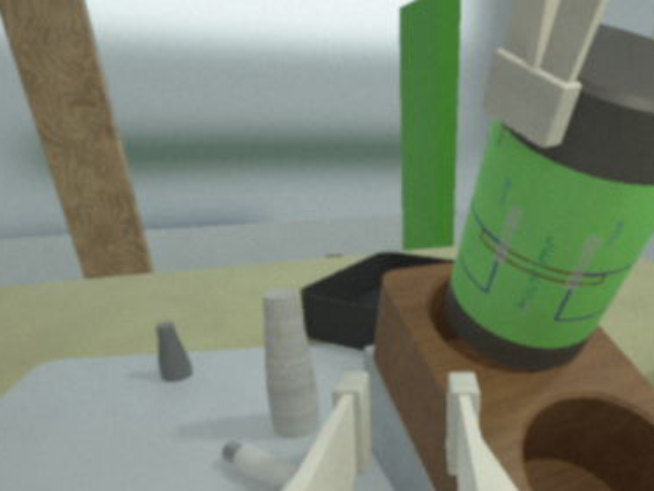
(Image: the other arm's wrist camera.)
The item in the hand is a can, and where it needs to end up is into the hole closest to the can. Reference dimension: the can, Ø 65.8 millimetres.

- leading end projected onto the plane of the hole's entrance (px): x=514, y=319
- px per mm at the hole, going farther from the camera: 1.4
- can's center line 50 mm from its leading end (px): x=554, y=223
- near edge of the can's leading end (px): x=498, y=362
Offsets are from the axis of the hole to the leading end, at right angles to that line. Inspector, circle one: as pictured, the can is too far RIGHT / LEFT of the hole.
Right
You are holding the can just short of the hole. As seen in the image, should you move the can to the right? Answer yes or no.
No
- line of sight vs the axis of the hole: 51°
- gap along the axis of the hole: 1 mm
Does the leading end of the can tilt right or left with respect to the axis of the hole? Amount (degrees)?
left, 1°
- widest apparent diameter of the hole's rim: 148 px
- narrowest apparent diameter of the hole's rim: 93 px
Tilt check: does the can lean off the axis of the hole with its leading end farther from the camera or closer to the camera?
farther
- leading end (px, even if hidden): x=515, y=316
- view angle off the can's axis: 49°
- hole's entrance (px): x=502, y=314
